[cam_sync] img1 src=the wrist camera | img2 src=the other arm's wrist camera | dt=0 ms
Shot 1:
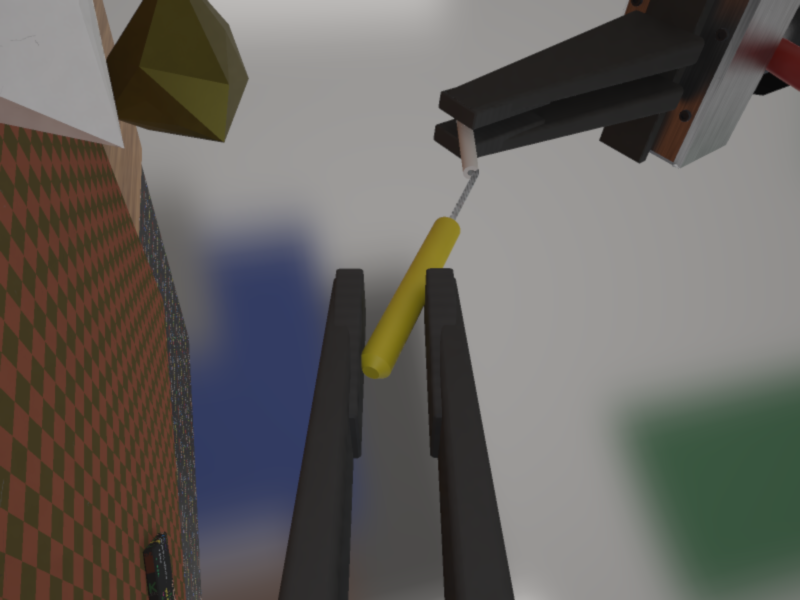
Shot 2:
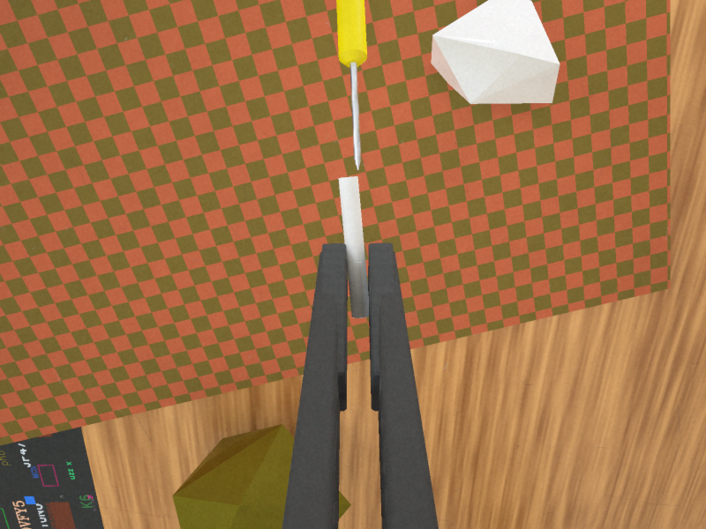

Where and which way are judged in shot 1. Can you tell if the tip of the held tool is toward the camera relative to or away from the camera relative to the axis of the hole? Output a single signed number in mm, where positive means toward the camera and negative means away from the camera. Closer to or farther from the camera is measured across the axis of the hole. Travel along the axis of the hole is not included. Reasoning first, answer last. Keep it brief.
Shot 1: tip at [478, 169], hole at [471, 172]
Shot 2: tip at [358, 169], hole at [348, 177]
Let g be the gap along the axis, d the offset away from shot 1's camera, and s the offset to the right in shot 1
s ≈ 2.3 mm
In shot 1 it looks -0.7 mm out along the axis: 0.61 g + 0.79 d - 0.01 s = -0.7
In shot 2 it looks 1.5 mm out along the axis: 1.0 g - 0.01 s = 1.5
Solving: g = 1.5 mm, d = -2.0 mm
So: +2.0

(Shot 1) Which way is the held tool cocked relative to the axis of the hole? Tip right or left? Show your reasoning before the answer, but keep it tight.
Tip at [478, 169]
50 mm back along its center line: [422, 274]
If it were straight, that would be at [497, 296]
The difference has a component of 70.2 px left
At about 4.17 px/mm, that's 70.2 / 4.17 = 16.8 mm
Its rear end leans asin(16.8 / 50) = 20° that way, so its tip points right
So: right

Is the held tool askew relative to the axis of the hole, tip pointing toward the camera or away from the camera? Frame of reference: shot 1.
away
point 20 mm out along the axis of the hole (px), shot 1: [477, 217]
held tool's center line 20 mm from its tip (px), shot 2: [354, 95]
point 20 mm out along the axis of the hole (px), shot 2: [340, 94]
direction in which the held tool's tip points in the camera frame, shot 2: [0.04, 0.98, -0.21]
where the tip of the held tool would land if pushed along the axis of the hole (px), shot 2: [358, 176]
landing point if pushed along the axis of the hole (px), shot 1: [477, 166]

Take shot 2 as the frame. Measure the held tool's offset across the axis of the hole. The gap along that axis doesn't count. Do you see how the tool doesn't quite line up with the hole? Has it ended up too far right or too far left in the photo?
It's ended up too far right.

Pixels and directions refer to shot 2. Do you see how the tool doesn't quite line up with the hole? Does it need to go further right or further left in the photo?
It needs to go further left.
